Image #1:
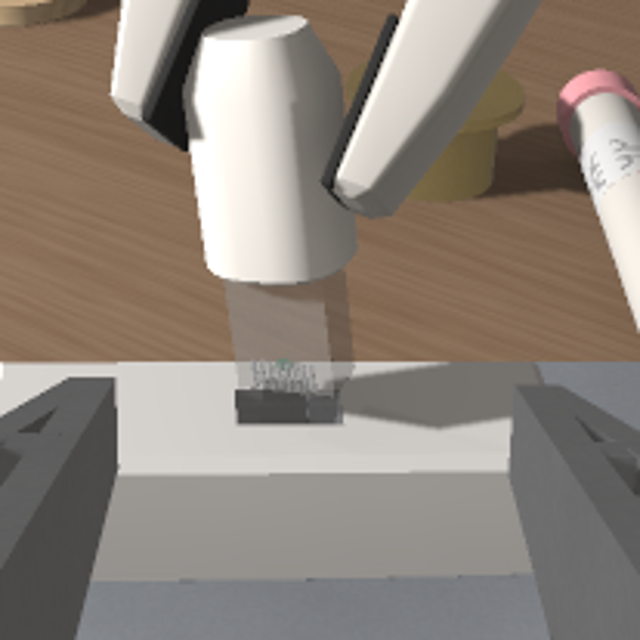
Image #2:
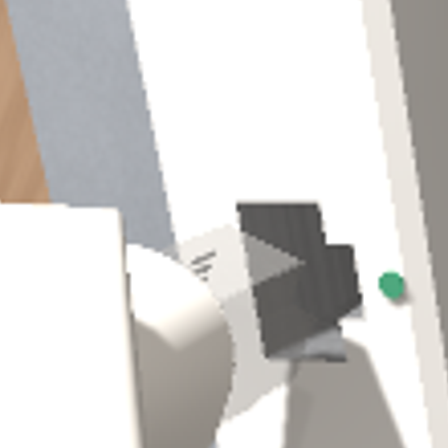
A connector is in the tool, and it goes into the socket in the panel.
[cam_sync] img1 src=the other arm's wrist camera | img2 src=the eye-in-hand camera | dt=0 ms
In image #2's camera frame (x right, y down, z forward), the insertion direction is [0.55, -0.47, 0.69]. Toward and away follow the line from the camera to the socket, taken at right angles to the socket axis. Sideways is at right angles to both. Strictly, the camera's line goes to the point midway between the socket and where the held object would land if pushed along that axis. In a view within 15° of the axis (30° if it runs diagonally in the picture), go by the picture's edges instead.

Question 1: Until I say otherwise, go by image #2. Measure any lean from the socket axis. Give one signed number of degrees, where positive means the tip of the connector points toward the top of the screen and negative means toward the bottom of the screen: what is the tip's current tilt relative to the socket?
-4
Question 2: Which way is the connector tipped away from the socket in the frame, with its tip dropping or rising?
dropping
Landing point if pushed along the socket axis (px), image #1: (295, 413)
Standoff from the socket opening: 4.7 mm
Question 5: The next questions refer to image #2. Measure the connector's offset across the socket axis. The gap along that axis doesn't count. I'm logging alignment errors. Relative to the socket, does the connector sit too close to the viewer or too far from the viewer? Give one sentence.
It sits too far from the viewer.
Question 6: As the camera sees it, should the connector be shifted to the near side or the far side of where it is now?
the near side
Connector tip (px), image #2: (242, 314)
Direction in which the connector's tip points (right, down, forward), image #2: [0.49, -0.35, 0.80]
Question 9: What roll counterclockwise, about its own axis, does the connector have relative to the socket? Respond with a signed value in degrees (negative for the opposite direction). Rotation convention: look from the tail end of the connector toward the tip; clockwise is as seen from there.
-26
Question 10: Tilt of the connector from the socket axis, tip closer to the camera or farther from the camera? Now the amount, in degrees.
Farther, 9°
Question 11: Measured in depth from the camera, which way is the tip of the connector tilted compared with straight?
Away from the camera
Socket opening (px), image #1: (288, 407)
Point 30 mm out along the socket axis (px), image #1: (299, 172)
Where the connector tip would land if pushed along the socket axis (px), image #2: (277, 291)
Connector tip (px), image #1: (297, 379)
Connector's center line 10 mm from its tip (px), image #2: (174, 347)
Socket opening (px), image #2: (291, 282)
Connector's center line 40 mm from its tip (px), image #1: (256, 37)
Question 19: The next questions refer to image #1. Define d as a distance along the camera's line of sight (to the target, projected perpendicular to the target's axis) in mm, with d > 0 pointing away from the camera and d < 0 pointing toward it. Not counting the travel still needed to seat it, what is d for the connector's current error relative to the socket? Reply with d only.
-1.3
